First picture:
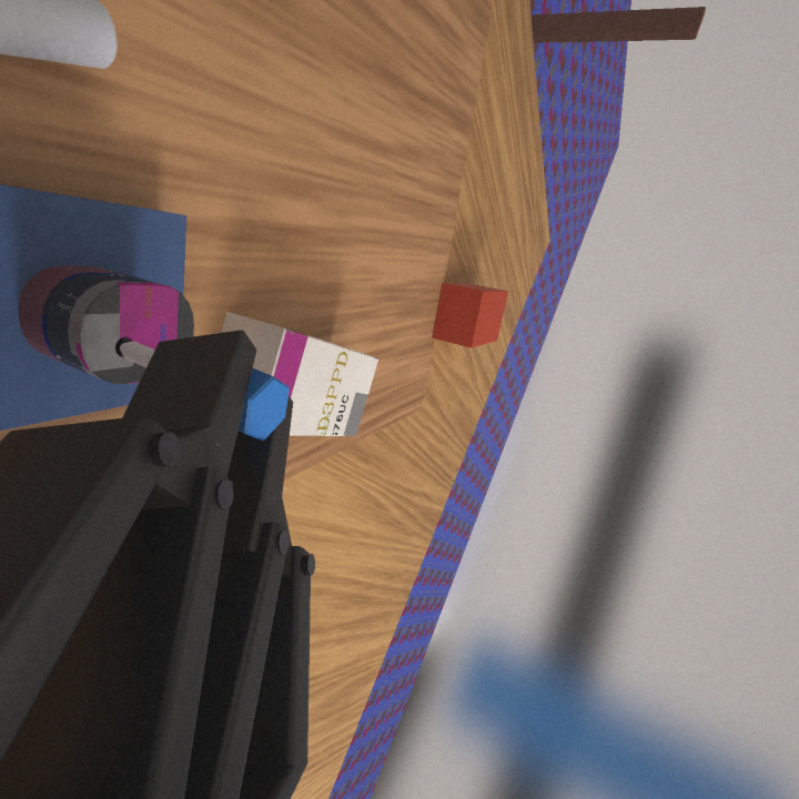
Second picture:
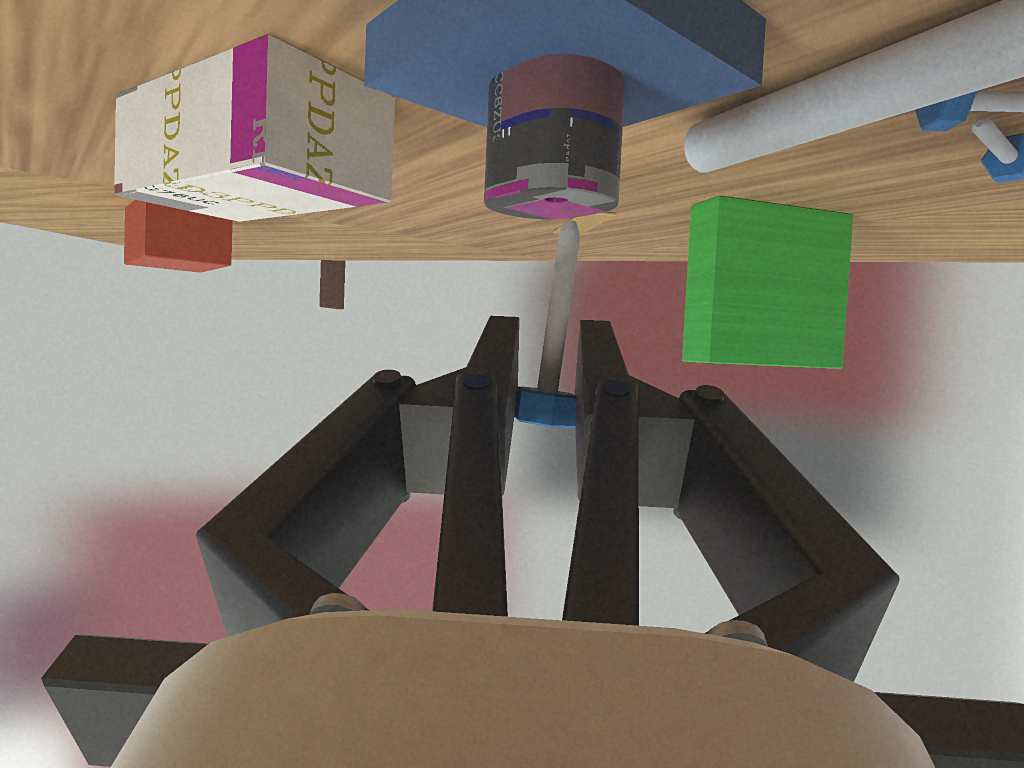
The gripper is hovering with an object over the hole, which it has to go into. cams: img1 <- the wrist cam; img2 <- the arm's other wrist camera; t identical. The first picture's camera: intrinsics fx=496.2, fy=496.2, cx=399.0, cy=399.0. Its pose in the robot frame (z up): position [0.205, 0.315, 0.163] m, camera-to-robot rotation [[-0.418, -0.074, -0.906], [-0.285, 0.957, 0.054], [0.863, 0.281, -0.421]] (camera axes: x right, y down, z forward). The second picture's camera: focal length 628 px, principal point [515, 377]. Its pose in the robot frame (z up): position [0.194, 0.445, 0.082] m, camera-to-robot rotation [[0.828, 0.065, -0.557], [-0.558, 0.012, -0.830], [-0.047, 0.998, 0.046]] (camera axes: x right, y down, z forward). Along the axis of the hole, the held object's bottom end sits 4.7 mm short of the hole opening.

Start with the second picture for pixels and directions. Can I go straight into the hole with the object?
Not yet. Tilt the object's back end 5° right, pivoting on its leading end. Move the object 4 mm left and 2 mm away from the camera. Then guide it straight in.
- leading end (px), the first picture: [123, 347]
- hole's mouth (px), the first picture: [125, 347]
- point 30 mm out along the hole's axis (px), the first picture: [212, 379]
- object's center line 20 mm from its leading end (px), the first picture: [186, 374]
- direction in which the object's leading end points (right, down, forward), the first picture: [-0.88, -0.33, 0.34]
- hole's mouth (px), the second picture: [556, 200]
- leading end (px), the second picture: [571, 221]
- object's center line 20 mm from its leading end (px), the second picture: [558, 315]
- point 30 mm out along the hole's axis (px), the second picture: [549, 340]
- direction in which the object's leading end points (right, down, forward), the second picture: [0.14, -0.99, -0.05]
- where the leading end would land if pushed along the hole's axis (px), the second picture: [572, 199]
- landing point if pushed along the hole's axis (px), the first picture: [111, 342]
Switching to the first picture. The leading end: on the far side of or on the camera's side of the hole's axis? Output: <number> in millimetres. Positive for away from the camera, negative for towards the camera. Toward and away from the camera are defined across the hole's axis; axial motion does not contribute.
-4
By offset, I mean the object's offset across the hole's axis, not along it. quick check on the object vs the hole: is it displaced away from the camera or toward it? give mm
toward the camera, 4 mm
